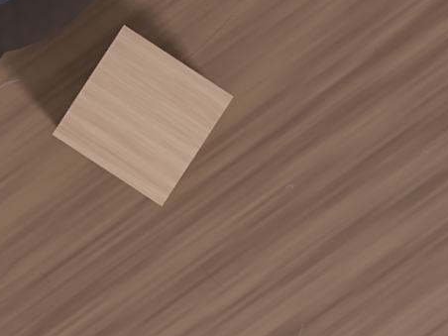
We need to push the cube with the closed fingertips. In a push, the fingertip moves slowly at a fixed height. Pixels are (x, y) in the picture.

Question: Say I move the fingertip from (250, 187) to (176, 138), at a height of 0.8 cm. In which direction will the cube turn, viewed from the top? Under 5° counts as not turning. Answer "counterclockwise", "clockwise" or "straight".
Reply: straight
